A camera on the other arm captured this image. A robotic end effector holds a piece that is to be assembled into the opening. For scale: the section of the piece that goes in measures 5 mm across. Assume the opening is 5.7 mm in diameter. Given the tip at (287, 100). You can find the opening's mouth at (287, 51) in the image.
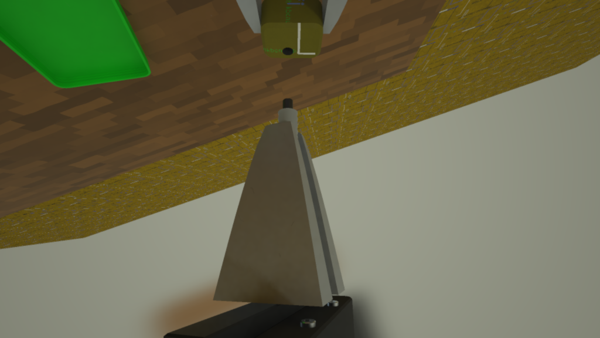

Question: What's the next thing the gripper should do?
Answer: It's lined up and straight, so push it straight in.
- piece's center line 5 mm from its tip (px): (287, 110)
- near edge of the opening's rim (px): (287, 47)
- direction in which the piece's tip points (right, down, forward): [-0.01, -0.96, 0.29]
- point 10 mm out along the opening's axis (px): (287, 67)

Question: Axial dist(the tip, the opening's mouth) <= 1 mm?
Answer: no
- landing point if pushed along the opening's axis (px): (287, 51)
